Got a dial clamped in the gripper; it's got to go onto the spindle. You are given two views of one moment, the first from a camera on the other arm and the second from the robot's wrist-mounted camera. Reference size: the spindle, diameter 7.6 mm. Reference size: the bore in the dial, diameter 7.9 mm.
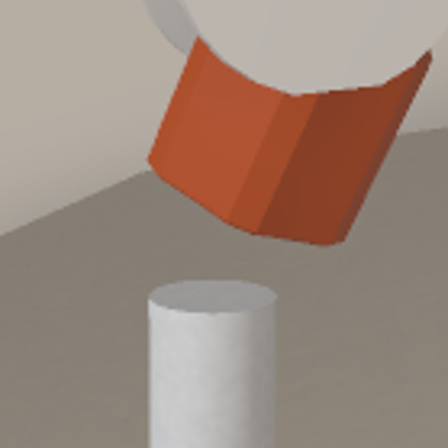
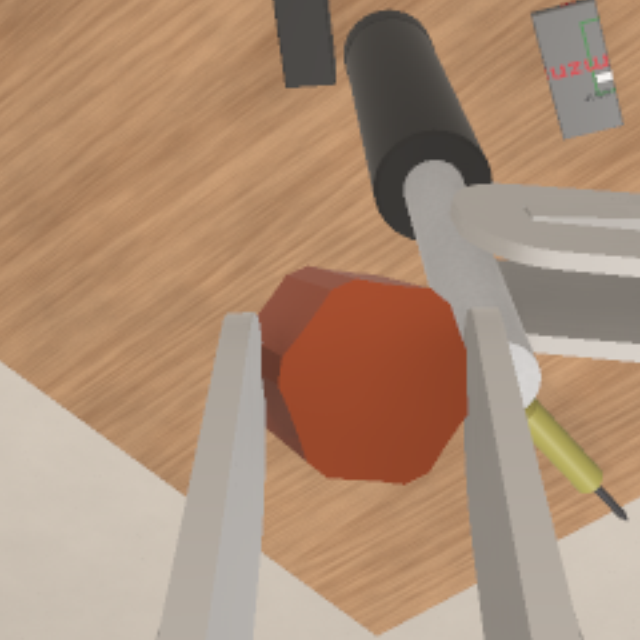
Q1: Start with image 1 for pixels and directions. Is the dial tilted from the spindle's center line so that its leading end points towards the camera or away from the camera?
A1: away
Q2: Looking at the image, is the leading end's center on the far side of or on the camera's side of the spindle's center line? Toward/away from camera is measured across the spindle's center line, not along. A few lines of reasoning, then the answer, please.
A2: Image 1: leading end at (247, 189), spindle at (212, 295)
Image 2: leading end at (328, 355), spindle at (498, 380)
Let g be the gap along the axis, d the offset away from image 1's camera, and s the offset to the right in image 1
s ≈ 2.2 mm
In image 1 it looks 7.4 mm out along the axis: 0.96 g + 0.27 d = 7.4
In image 2 it looks -13.1 mm across the axis (right is positive): -0.88 d + 0.47 s = -13.1
Solving: g = 3.2 mm, d = 16.1 mm
=> far side
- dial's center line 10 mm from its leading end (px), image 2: (363, 373)
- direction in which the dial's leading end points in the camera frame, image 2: [-0.31, 0.09, 0.95]
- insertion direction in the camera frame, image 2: [-0.08, -0.27, 0.96]
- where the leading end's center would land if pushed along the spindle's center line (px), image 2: (326, 336)
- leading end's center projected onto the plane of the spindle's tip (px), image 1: (247, 235)
